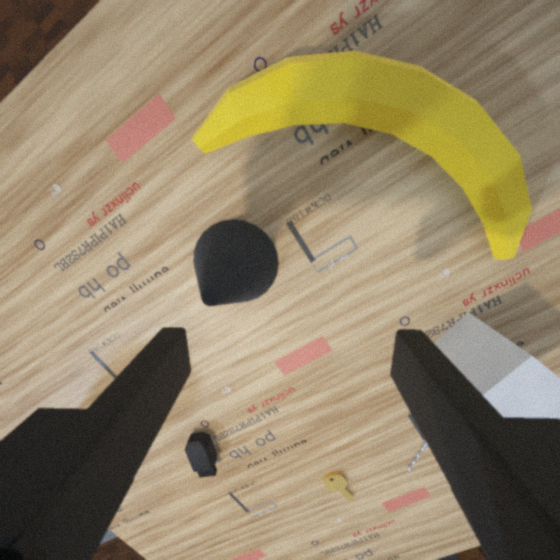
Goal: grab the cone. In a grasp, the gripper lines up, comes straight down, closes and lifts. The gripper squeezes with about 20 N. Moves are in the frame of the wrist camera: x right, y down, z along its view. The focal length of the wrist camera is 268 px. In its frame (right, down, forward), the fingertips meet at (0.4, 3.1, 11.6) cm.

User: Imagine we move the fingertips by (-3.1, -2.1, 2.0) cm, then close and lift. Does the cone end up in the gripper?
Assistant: Yes

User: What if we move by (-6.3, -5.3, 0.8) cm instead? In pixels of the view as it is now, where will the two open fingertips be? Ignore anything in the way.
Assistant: (60, 233) and (246, 232)

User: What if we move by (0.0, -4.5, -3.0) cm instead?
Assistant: (157, 238) and (433, 237)

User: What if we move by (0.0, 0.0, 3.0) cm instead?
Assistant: (207, 336) and (369, 338)

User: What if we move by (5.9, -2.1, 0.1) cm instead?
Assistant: (322, 302) and (528, 303)

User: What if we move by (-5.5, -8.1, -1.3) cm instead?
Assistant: (35, 151) and (260, 148)

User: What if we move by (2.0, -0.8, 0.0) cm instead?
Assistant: (234, 333) and (439, 335)

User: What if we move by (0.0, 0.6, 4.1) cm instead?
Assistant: (212, 342) and (362, 344)

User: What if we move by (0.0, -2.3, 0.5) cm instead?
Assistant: (192, 297) and (388, 298)
